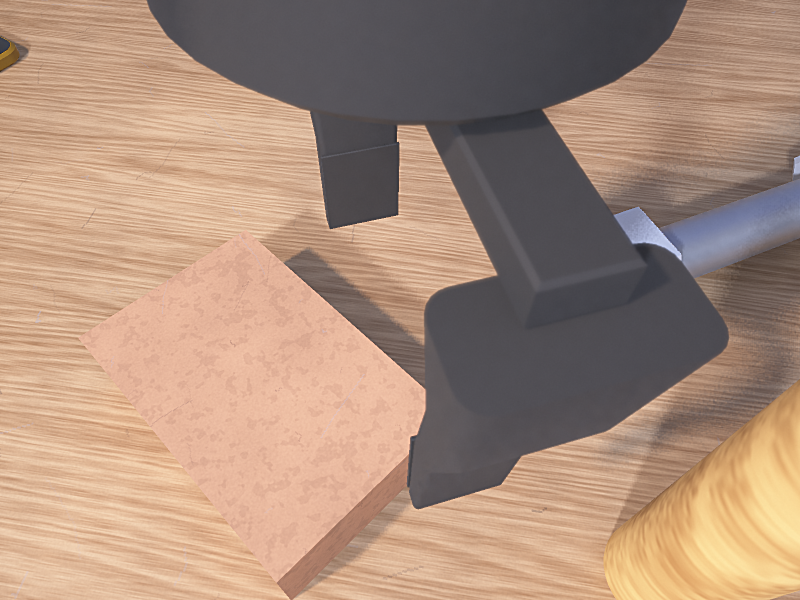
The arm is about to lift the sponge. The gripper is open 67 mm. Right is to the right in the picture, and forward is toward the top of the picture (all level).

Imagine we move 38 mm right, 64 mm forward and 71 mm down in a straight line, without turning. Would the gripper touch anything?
No.
